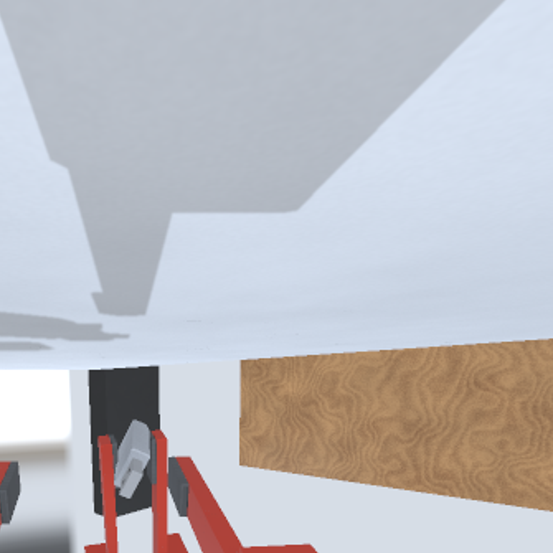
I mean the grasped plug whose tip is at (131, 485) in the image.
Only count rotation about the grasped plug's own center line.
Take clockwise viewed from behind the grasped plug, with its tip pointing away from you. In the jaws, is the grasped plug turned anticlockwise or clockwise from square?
Anticlockwise
